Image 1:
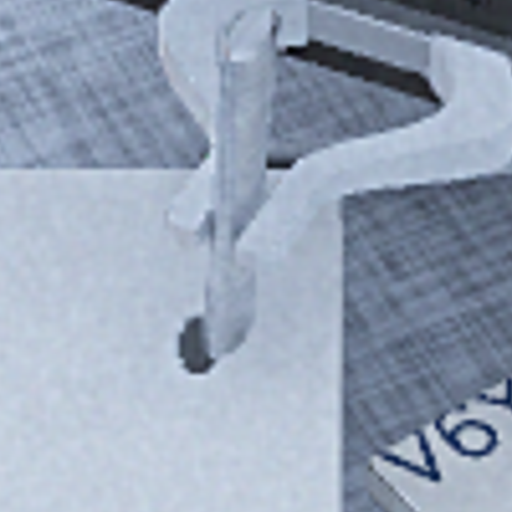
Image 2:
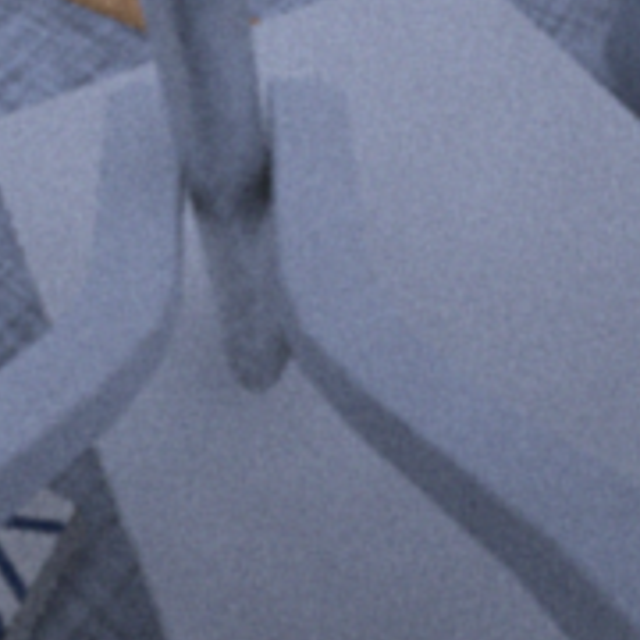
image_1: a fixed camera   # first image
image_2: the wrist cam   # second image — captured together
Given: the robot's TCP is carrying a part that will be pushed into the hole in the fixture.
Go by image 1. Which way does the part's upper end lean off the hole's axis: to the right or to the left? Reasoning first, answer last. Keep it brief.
Tip at (227, 334)
50 mm back along its center line: (243, 121)
If it were straight, that would be at (216, 112)
The difference has a component of 26.4 px to the right
At about 6.6 px/mm, that's 26.4 / 6.6 = 4.0 mm
Its upper end leans asin(4.0 / 50) = 5° that way, so its tip points to the left
So: right

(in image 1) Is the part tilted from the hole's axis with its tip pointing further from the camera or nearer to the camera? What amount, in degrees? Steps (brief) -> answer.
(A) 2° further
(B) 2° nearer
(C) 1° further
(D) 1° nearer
If it were straight, the part would be seen about 42° from end-on
It's seen about 40° from end-on
Its upper end leans 42 - 40 = 2° nearer to the camera, so its tip points further from the camera
So: A

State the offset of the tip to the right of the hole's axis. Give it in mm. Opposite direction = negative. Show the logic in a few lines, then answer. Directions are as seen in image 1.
Tip at (227, 334), hole at (199, 342)
Gap along the axis ≈ 0.4 mm
Pushed straight in, it lands at (227, 335)
Its miss has a component of 28.3 px to the right
Scale that way ≈ 6.16 px/mm
Offset = 28.3 / 6.16 = 4.6 mm
So: 4.6

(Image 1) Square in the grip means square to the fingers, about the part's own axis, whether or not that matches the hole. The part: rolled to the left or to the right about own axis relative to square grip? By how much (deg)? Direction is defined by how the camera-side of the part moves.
2° left

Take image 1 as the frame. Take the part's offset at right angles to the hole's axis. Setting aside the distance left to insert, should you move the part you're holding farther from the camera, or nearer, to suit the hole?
Nearer

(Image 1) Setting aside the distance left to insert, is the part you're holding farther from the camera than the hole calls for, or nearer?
Farther

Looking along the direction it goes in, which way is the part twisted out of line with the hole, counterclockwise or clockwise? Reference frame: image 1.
It's twisted 27° clockwise out of line.

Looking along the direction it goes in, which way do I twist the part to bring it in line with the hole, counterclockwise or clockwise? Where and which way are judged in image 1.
Twist it 27° counterclockwise.
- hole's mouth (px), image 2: (291, 306)
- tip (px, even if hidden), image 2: (259, 335)
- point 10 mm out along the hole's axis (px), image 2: (294, 253)
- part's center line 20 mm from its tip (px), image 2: (237, 222)
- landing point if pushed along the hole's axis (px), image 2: (259, 336)

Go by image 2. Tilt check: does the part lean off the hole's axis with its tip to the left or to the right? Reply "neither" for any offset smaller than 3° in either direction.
right
